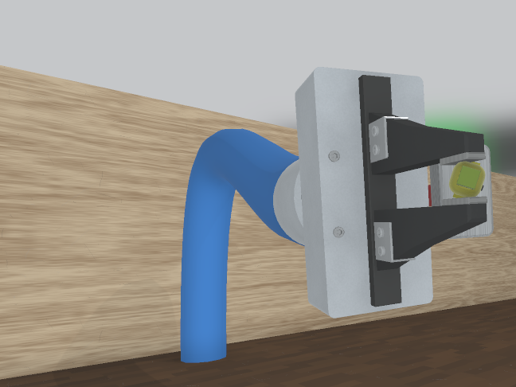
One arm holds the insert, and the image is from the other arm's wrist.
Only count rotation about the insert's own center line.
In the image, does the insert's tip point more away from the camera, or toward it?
toward
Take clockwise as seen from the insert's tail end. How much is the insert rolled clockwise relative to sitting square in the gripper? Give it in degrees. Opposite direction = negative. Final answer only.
-21
